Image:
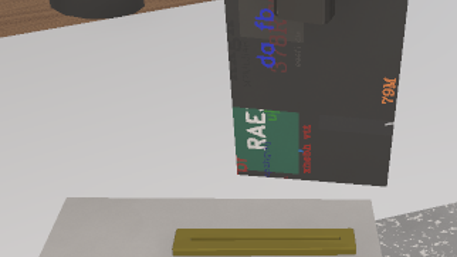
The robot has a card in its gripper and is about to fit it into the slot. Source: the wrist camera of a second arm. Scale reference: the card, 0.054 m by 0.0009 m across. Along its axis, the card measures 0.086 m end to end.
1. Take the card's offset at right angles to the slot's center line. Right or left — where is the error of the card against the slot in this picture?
Right

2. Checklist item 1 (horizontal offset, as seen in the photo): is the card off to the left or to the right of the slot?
Right

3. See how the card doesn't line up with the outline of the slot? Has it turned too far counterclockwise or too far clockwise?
clockwise

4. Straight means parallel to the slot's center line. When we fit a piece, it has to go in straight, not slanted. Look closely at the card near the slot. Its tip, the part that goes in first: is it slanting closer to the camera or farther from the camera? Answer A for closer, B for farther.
B

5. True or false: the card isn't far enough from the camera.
False

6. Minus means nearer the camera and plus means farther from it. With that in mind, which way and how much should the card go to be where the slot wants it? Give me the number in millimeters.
-3 mm
